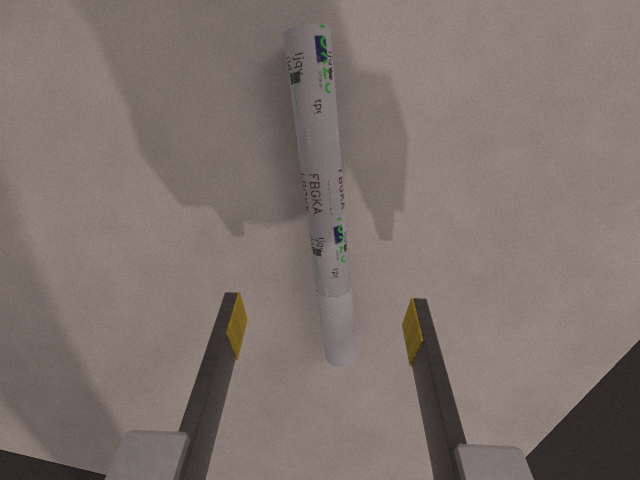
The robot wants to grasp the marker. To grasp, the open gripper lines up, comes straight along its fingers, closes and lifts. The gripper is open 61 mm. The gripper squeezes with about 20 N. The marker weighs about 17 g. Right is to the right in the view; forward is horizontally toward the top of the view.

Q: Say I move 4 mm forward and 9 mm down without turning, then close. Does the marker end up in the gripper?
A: No.

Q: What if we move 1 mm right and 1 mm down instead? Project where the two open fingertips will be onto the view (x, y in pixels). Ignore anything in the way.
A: (247, 304) and (408, 309)

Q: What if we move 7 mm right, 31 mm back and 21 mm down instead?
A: (276, 335) and (404, 339)

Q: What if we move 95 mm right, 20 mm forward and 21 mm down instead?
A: (482, 239) and (635, 243)

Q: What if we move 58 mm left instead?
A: (93, 303) and (251, 308)

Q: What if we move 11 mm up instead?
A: (235, 324) and (413, 330)
